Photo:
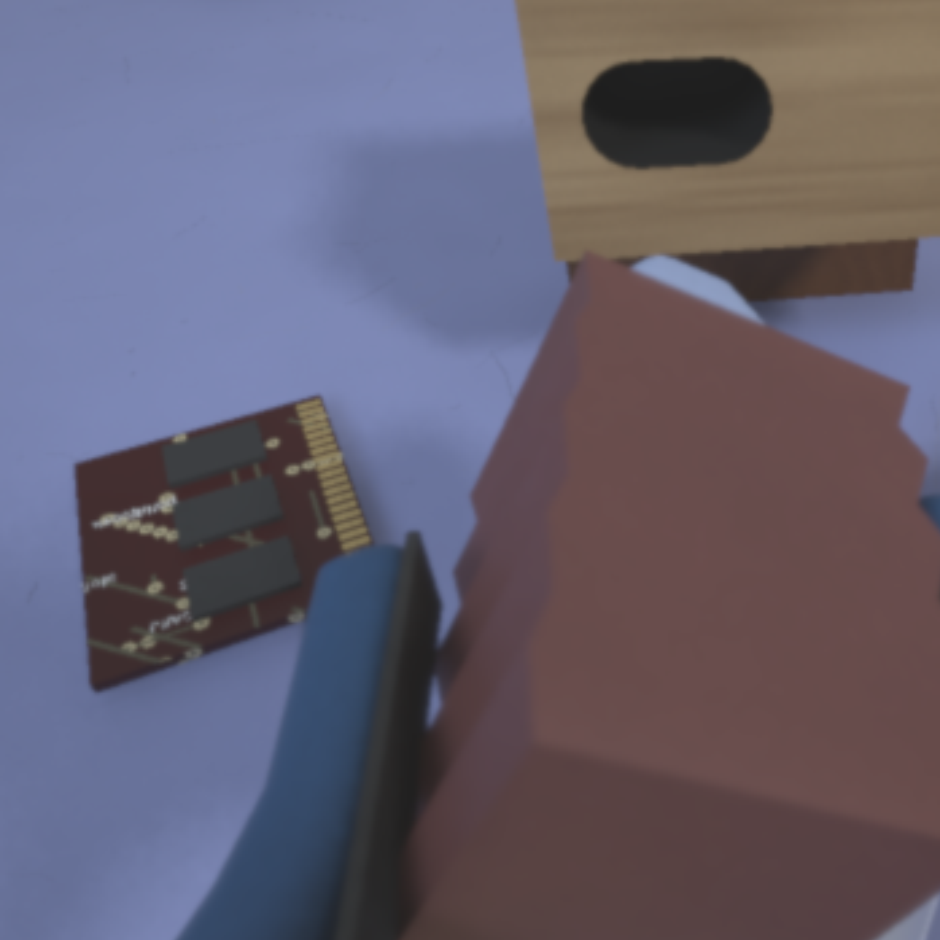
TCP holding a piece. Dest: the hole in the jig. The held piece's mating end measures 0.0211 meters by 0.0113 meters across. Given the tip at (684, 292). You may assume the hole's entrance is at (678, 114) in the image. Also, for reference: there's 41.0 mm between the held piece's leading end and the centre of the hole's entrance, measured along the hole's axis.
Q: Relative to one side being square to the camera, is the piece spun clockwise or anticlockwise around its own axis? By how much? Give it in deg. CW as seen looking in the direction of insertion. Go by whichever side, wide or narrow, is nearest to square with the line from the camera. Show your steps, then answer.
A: Across its tip, its midline runs from (633, 271) to (733, 313)
Square to the camera, that would run from (629, 291) to (739, 293)
So it's rolled about 25° clockwise
So: 25° clockwise
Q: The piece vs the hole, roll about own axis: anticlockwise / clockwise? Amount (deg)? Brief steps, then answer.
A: Across its tip, its midline runs from (633, 271) to (733, 313)
Matched to the hole, that would run from (629, 293) to (739, 291)
So it's rolled about 28° clockwise
So: 28° clockwise
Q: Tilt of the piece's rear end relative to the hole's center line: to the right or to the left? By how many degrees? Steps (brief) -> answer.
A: Tip at (684, 292)
50 mm back along its center line: (679, 764)
If it were straight, that would be at (748, 757)
The difference has a component of 69.7 px to the left
At about 17.21 px/mm, that's 69.7 / 17.21 = 4.0 mm
Its rear end leans asin(4.0 / 50) = 5° that way, so its tip points to the right
So: 5° left
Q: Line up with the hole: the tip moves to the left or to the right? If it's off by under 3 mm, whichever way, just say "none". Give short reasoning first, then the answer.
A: Tip at (684, 292), hole at (678, 114)
Gap along the axis ≈ 41.0 mm
Pushed straight in, it lands at (659, 110)
Its miss has a component of 17.9 px to the left
Scale that way ≈ 8.17 px/mm
Offset = 17.9 / 8.17 = 2.2 mm
So: none
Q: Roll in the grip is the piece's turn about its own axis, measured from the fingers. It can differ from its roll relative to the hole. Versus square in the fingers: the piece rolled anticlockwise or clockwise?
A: Clockwise
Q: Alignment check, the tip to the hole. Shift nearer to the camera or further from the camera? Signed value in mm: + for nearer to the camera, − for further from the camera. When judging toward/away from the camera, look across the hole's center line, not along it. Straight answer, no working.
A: -0.9
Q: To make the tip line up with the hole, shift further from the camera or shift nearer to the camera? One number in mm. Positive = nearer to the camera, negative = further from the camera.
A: -0.9
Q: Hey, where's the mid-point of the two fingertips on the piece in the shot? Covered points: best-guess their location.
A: (667, 545)
